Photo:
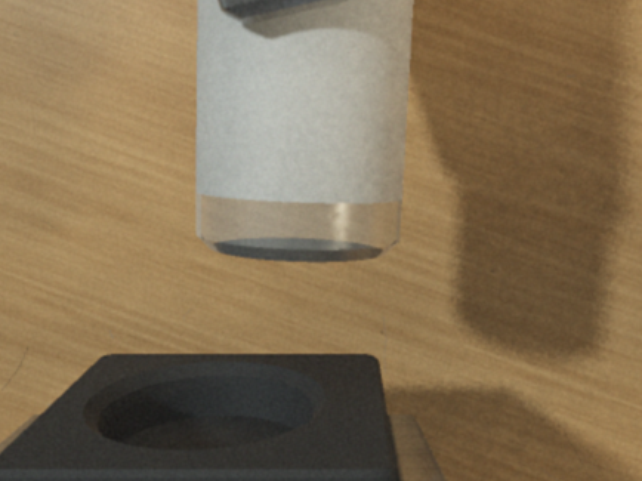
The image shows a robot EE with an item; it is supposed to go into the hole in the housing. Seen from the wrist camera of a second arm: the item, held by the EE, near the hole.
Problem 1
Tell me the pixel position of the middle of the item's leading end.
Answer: (298, 248)
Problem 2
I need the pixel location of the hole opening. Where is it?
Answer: (207, 398)
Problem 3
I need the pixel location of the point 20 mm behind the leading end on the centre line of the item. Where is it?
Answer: (302, 114)
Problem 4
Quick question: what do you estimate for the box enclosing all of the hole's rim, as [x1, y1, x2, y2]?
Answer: [96, 365, 313, 443]
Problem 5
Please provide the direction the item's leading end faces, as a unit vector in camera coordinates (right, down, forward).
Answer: [-0.04, 0.99, 0.16]
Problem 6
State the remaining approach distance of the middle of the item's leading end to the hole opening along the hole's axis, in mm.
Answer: 25 mm
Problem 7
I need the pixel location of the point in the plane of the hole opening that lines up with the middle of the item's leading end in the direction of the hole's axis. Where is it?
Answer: (300, 402)
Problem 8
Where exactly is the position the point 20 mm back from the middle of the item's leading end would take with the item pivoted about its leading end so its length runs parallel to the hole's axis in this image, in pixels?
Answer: (296, 114)
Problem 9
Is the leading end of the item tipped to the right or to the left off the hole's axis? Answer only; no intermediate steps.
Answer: left
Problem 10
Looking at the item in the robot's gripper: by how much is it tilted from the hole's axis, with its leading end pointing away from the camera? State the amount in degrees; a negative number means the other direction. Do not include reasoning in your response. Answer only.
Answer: -1
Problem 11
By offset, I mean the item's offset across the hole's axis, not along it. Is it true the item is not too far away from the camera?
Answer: Yes
